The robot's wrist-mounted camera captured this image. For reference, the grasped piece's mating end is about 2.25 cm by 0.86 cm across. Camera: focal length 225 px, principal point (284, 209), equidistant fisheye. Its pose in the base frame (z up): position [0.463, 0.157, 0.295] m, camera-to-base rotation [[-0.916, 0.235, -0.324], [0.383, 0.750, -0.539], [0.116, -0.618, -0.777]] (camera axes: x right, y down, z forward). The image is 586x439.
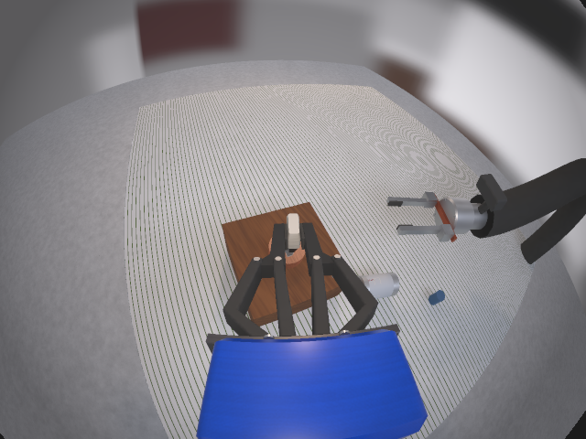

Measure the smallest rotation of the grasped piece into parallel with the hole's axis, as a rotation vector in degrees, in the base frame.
[-6, -5, 0]
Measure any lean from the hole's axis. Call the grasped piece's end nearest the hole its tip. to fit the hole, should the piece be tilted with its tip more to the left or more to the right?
left
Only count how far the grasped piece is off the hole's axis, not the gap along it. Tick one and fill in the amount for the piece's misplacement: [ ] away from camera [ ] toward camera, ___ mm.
Toward camera, 6 mm
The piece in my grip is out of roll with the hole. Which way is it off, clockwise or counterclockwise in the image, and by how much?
Clockwise, by 21.5°.
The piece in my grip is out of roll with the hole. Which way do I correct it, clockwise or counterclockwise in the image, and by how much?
Counterclockwise, by 21.5°.
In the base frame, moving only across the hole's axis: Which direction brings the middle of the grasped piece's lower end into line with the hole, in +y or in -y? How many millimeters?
-y, 8 mm
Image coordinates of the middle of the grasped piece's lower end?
(292, 242)
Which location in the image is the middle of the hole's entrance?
(287, 246)
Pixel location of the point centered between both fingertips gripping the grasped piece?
(293, 228)
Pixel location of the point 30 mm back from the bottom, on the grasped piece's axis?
(293, 224)
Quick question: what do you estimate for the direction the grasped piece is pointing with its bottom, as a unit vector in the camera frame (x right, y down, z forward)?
[0.01, 0.66, 0.75]
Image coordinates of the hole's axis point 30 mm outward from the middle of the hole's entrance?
(291, 232)
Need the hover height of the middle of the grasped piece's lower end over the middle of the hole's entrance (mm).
22 mm
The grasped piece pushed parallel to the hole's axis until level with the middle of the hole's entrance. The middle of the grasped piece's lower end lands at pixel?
(289, 252)
